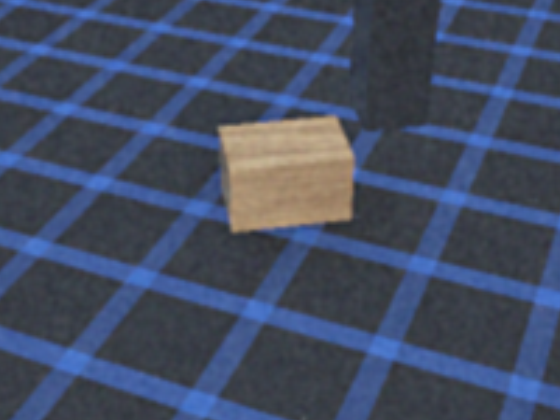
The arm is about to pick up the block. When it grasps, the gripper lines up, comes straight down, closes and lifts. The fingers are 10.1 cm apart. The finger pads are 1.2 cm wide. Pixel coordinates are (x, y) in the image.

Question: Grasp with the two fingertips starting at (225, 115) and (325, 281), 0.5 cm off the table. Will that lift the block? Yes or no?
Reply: Yes
